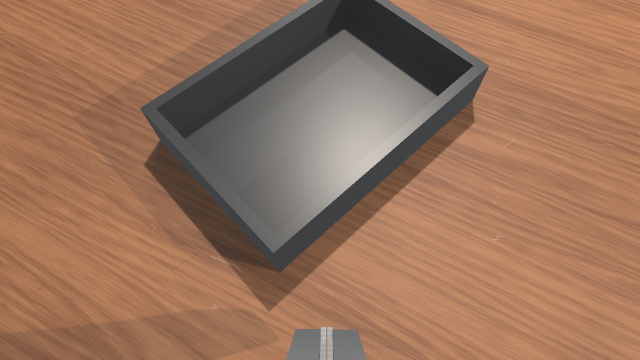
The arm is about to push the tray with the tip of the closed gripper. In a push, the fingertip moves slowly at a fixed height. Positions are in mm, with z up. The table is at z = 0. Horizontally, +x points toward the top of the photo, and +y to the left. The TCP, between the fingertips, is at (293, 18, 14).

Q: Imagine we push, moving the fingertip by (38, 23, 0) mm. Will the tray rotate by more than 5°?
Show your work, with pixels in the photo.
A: The push goes from (326, 340) to (251, 211).
In the photo, it goes mostly up.
The center of mass is at (319, 109). Projected to the push's height, it's at (319, 96).
The push's line passes left of the center of mass.
Pushing up, left of the center of mass, turns it clockwise.
Answer: Yes

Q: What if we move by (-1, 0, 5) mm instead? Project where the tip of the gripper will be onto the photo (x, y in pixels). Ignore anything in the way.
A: (326, 340)
